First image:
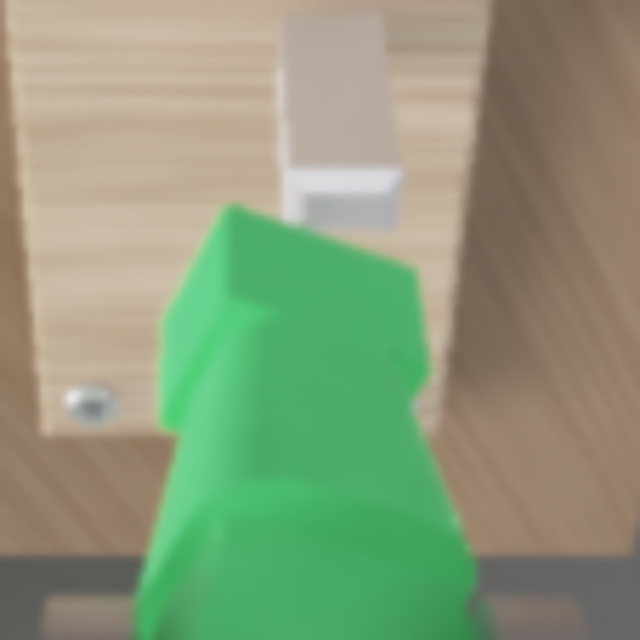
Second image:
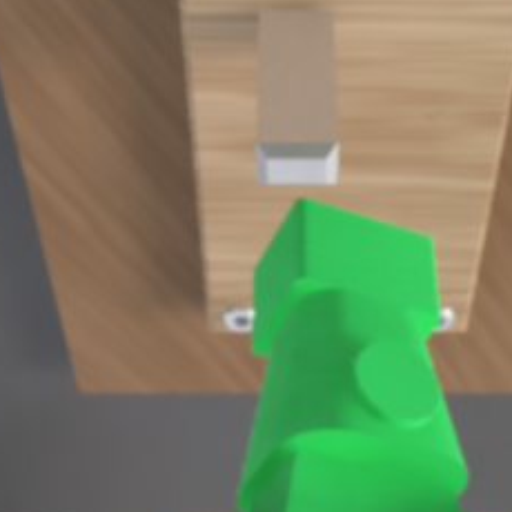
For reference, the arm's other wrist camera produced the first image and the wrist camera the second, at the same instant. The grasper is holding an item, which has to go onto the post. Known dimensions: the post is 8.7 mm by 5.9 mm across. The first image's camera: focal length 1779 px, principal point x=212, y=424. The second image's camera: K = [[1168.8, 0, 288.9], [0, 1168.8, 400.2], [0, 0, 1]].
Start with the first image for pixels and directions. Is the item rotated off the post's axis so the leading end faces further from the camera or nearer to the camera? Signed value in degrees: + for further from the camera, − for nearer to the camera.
0
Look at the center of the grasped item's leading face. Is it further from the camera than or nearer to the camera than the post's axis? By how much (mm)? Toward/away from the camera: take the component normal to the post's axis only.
1.2 mm nearer
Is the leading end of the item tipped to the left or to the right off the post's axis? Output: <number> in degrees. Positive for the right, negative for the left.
0
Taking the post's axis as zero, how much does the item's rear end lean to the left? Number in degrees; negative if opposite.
0
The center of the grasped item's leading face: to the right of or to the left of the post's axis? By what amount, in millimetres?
4.5 mm left
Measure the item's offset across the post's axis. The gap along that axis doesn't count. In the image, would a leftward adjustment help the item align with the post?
No
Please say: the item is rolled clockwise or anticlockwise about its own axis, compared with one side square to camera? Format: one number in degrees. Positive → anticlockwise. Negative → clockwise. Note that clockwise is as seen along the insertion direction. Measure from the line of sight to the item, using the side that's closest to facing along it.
-27
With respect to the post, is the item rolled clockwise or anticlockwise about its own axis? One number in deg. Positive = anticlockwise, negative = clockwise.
-23
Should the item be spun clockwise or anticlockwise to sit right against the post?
anticlockwise
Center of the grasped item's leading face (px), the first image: x=288, y=296
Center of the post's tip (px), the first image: x=343, y=210
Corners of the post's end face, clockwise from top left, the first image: x=302, y=191, x=386, y=191, x=383, y=229, x=301, y=229
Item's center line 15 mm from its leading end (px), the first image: x=295, y=442
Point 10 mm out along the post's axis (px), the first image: x=350, y=293
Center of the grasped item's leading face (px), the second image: x=341, y=254
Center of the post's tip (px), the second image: x=296, y=171
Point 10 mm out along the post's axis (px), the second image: x=297, y=239
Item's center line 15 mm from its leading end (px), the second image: x=345, y=371
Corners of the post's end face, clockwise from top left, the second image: x=267, y=158, x=326, y=158, x=325, y=183, x=267, y=183
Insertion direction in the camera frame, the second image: [0.00, -0.82, 0.58]
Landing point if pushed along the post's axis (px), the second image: x=339, y=176
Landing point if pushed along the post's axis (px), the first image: x=283, y=202
